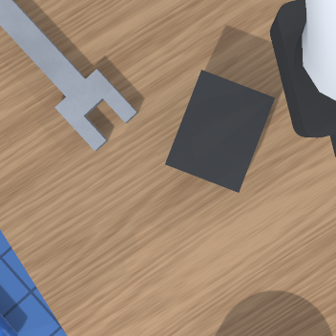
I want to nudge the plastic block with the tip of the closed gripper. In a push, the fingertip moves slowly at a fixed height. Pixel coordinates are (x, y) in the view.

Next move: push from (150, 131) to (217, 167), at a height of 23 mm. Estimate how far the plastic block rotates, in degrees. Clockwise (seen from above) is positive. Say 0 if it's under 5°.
-51
